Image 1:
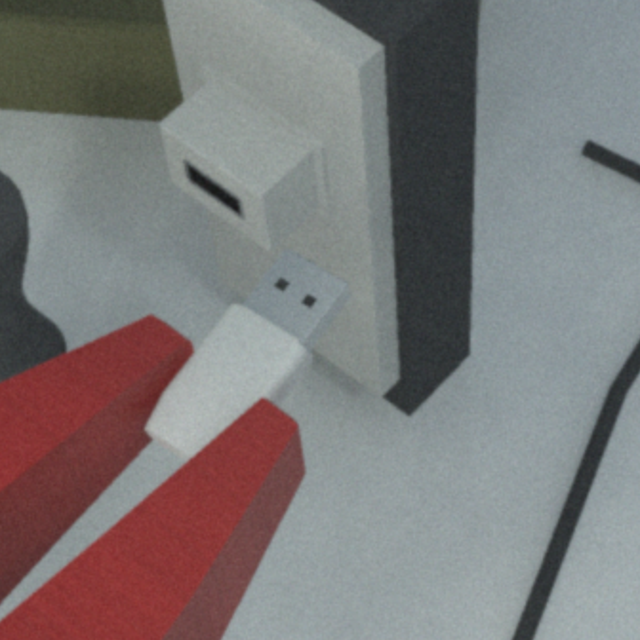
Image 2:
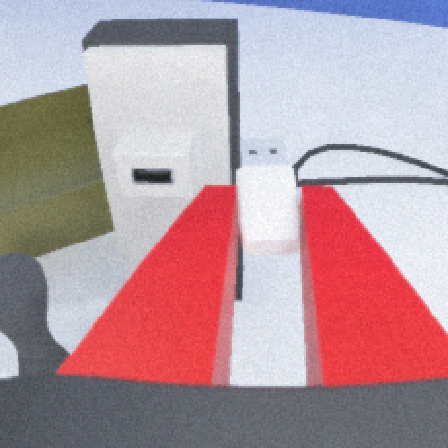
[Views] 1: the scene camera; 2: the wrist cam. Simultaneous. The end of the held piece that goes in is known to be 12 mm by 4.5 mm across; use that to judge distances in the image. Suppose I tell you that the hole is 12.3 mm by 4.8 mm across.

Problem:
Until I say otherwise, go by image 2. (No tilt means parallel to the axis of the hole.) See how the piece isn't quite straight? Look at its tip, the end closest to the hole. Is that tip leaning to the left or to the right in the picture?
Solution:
Left

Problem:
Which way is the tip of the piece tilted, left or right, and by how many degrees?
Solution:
Left, 7 degrees

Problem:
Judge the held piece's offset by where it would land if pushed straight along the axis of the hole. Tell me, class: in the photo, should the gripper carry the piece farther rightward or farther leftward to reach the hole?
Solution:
It should carry it farther leftward.

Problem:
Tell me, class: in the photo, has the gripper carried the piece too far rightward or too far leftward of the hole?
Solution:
It has carried it too far rightward.

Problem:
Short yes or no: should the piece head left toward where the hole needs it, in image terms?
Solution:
Yes

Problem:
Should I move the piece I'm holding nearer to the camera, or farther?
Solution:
I should move it farther.

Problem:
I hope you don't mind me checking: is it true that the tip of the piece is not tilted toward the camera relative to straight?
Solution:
No

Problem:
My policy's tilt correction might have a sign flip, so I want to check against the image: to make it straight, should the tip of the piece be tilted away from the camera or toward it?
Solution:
The tip should be tilted away from the camera.
